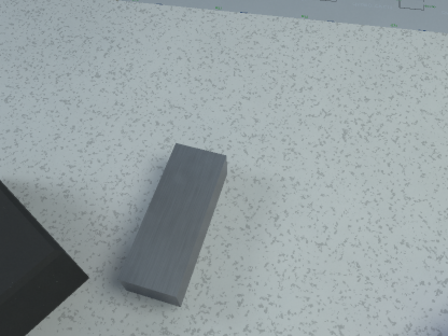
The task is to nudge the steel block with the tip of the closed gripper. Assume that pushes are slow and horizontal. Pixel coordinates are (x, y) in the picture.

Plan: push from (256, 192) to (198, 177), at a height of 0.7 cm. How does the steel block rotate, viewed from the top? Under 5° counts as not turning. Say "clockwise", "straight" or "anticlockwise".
anticlockwise

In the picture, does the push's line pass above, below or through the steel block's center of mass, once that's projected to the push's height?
Above it
